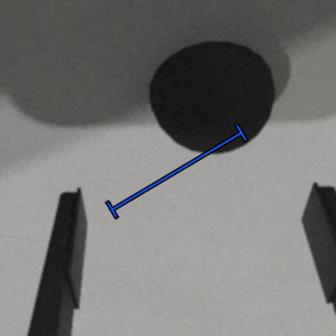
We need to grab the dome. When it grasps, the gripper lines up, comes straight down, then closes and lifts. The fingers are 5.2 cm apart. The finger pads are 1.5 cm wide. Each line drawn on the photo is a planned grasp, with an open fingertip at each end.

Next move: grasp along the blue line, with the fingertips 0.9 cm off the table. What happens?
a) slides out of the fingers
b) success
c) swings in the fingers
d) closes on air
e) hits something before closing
e
